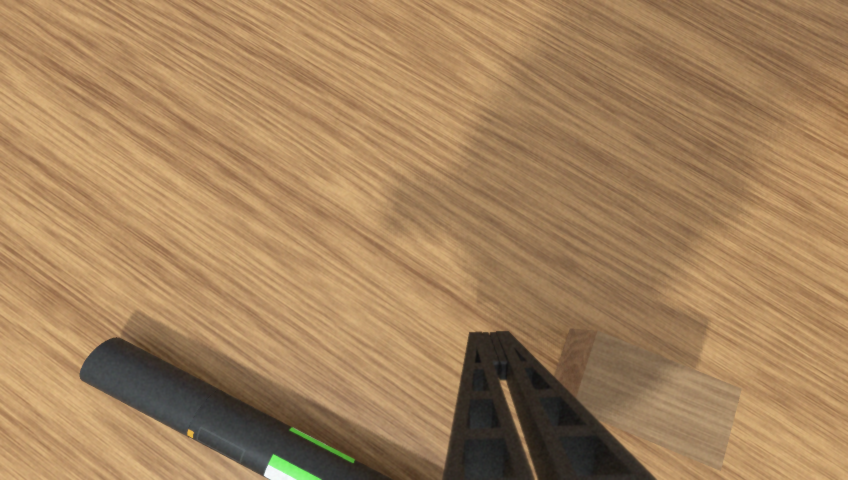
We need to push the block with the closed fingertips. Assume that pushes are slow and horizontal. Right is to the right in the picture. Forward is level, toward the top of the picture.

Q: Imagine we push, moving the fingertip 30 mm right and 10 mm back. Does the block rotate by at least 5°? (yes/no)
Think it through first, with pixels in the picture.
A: The push goes from (488, 339) to (586, 373).
In the picture, it goes mostly right.
The center of mass is at (636, 391). Projected to the push's height, it's at (647, 395).
The push's line passes through the center of mass.
Pushing right, through the center of mass, slides it with almost no turn.
Answer: no
